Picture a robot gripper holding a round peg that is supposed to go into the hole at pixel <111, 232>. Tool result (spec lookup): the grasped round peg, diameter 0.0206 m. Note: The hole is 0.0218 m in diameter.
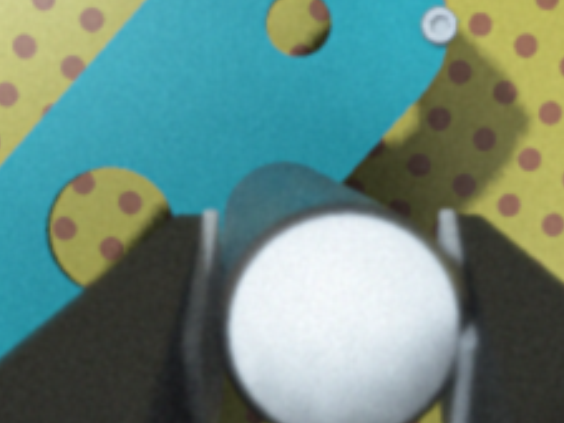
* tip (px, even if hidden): (284, 223)
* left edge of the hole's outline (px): (46, 232)
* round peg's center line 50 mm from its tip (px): (305, 259)
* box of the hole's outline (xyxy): [46, 167, 176, 296]
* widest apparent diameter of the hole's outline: 132 px
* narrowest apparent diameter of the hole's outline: 127 px
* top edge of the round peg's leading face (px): (284, 167)
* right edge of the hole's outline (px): (176, 232)
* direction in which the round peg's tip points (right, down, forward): [-0.13, -0.18, 0.98]
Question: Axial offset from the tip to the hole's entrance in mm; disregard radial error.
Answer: Can't tell exactly when looking along the axis: probably 0 to 11 mm. A look from the side would help.
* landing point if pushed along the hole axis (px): (285, 222)
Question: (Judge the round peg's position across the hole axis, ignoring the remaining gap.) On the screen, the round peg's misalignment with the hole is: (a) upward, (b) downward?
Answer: (a) upward
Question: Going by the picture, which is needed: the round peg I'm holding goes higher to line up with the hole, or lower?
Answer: lower
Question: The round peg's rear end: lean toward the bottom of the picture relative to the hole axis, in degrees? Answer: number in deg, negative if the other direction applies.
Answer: 2
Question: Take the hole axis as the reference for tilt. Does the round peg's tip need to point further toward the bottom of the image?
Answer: Yes
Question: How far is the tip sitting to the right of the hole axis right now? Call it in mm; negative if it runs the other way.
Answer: 29.1
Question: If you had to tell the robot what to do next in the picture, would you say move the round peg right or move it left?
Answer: I'd say move it left.
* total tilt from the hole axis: 6°
